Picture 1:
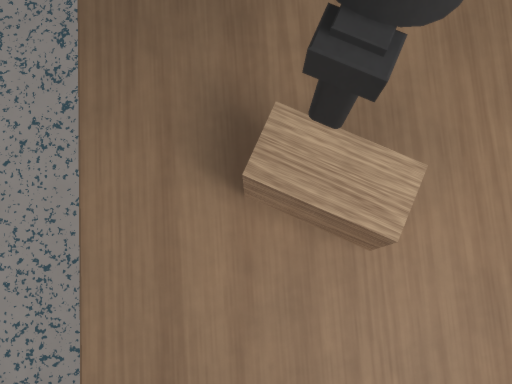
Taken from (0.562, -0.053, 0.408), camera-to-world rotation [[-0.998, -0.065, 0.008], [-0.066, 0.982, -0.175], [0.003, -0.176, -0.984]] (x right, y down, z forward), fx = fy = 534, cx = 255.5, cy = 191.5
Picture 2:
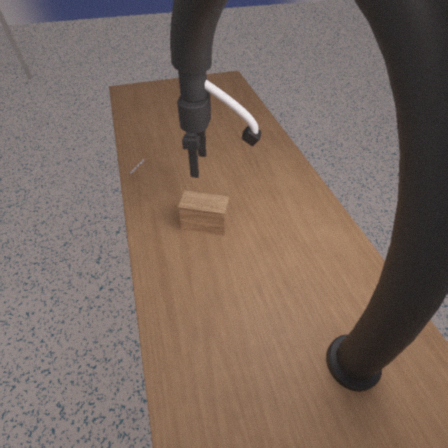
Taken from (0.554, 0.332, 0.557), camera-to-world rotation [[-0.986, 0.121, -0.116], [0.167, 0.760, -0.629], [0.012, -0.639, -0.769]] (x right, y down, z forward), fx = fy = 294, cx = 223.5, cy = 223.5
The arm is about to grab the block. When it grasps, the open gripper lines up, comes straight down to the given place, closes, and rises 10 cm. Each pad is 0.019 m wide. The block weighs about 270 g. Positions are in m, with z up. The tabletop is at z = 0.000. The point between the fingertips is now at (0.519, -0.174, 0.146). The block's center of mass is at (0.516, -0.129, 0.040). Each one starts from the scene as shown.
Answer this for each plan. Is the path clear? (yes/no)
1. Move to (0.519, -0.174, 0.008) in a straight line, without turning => no
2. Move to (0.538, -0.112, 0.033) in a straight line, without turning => no
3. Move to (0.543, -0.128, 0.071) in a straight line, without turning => no
